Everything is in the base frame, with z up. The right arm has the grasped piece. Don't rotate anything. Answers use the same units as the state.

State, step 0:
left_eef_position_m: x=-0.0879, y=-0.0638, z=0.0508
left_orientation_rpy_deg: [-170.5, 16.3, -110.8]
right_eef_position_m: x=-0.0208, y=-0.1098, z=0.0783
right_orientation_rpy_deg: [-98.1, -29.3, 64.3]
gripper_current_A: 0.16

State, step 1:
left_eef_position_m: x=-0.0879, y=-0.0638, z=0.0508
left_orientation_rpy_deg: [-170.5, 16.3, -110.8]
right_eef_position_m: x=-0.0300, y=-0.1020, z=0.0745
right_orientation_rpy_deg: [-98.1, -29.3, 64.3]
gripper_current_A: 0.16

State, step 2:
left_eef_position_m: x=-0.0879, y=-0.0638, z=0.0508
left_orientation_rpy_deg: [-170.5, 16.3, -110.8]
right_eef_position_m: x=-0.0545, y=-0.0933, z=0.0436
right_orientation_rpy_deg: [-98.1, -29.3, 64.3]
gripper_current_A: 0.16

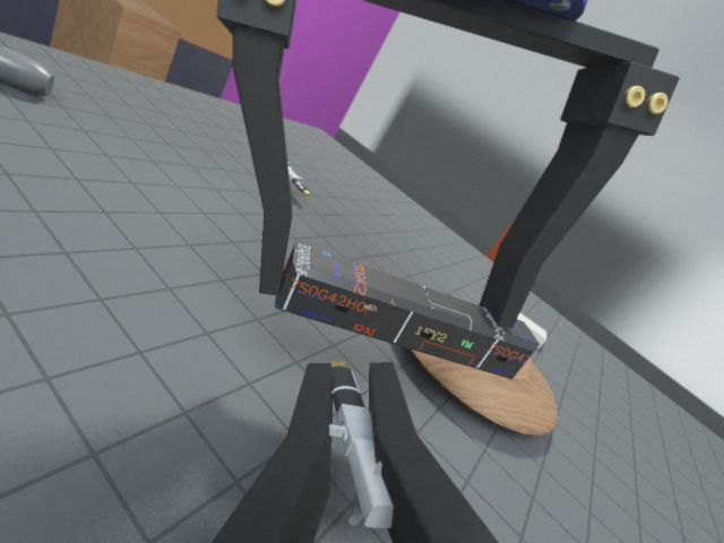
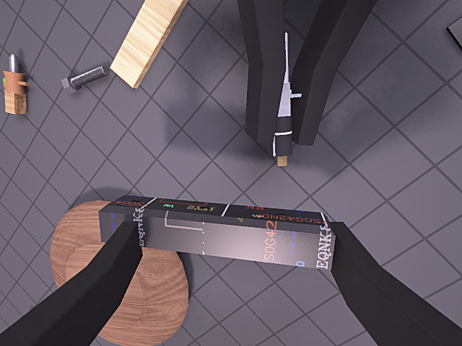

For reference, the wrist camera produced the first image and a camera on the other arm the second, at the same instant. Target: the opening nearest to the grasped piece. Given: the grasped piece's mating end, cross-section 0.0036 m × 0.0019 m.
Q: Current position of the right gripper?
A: x=-0.0545, y=-0.0933, z=0.0436
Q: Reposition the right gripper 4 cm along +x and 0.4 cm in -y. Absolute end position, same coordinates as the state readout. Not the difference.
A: x=-0.0145, y=-0.0973, z=0.0436
